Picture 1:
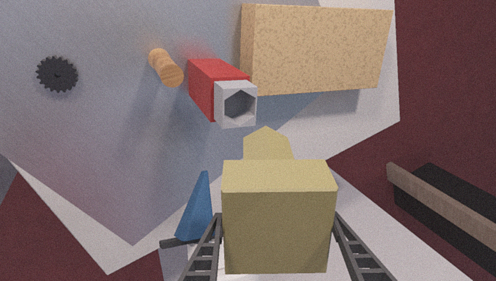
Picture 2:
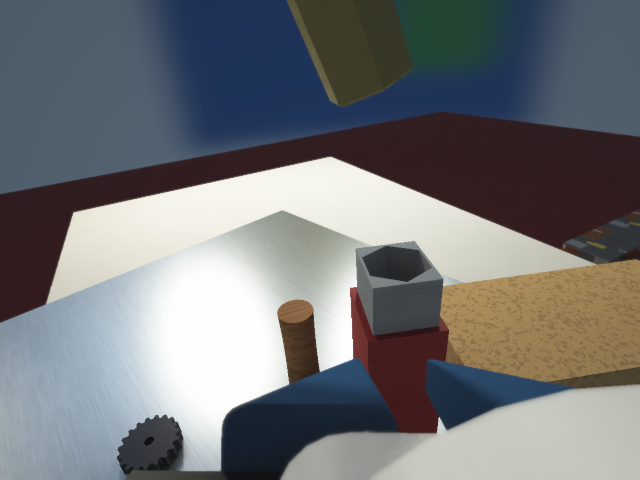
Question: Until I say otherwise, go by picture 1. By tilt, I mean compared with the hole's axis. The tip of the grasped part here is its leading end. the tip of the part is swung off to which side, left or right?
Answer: right
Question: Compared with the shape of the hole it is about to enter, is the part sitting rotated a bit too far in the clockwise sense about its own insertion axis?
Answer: No
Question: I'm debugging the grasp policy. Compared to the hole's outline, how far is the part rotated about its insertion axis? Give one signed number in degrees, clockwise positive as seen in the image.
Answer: -3.1°
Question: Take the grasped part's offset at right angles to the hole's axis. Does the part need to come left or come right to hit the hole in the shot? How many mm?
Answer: Right, 12 mm
